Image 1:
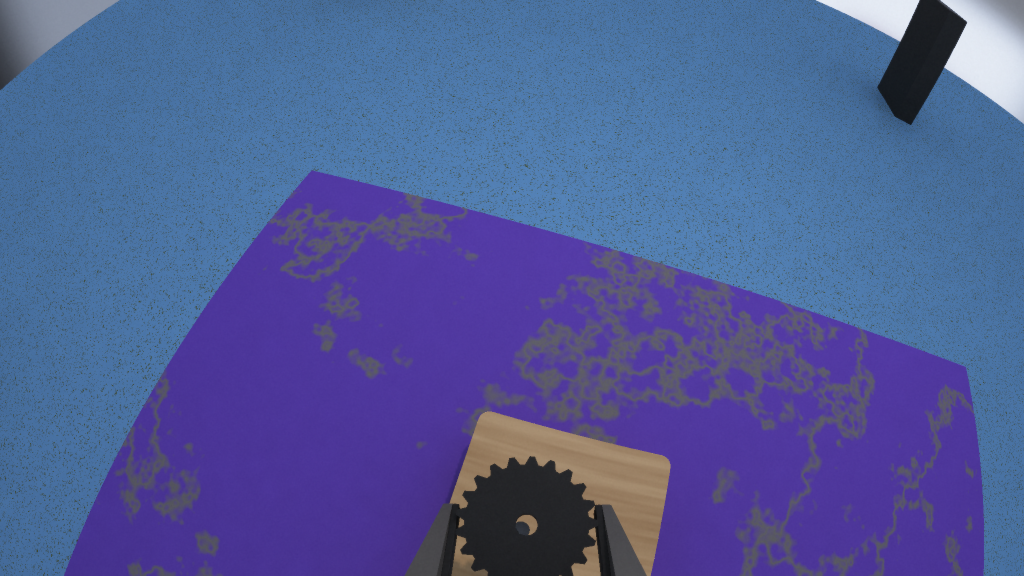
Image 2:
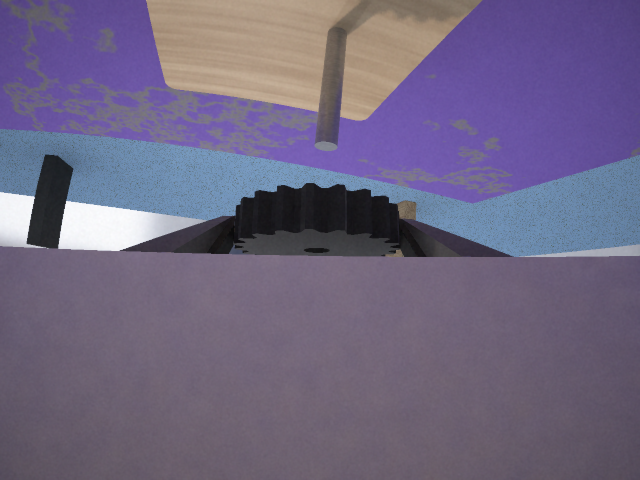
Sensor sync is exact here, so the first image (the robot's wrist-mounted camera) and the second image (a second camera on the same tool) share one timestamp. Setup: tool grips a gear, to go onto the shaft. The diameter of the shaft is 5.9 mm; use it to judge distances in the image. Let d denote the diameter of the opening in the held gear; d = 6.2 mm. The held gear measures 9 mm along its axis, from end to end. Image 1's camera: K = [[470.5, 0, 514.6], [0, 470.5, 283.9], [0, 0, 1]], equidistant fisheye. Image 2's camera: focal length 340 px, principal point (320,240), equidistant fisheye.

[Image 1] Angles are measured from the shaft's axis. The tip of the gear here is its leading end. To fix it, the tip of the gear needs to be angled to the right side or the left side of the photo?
It needs to be angled to the left side.
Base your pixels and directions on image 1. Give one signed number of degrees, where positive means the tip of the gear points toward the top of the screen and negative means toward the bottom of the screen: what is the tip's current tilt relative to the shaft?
5
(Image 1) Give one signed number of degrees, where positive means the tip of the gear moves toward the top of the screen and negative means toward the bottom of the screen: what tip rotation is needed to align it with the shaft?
-5
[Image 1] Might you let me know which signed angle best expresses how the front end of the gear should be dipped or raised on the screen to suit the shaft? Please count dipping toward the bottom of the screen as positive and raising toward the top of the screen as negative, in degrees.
+5°
